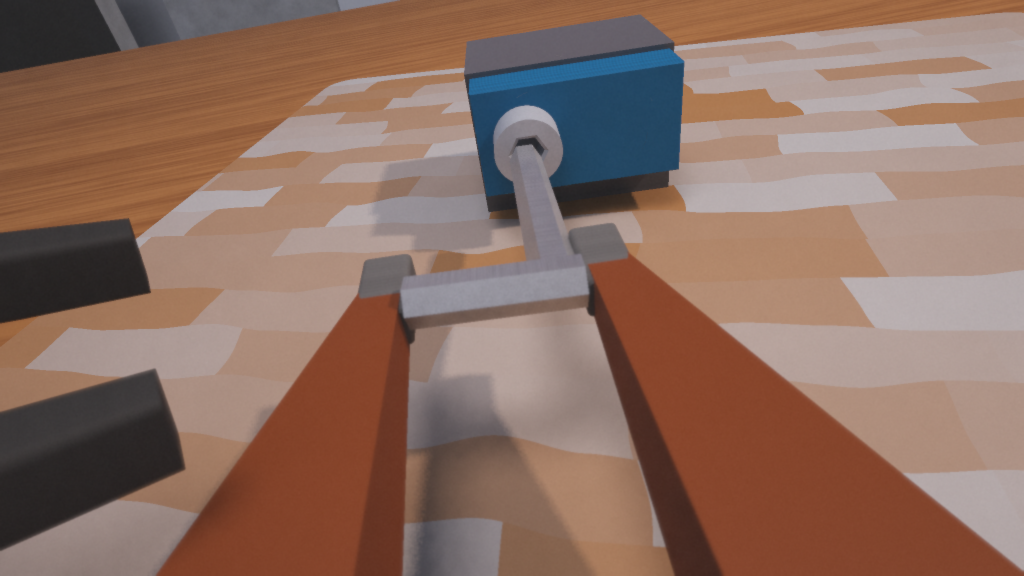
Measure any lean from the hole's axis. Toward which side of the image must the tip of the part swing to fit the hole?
Right
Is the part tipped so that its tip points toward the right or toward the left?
Its tip points toward the left.
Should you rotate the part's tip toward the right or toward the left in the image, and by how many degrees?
Toward the right, 2°
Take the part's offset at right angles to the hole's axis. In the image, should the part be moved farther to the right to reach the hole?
Yes
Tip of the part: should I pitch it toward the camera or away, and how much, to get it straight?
Toward, 7°
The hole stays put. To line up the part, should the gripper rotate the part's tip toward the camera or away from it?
Rotate the tip 7° toward the camera.
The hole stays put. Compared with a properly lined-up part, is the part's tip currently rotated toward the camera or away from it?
The tip is rotated 7° away from the camera.
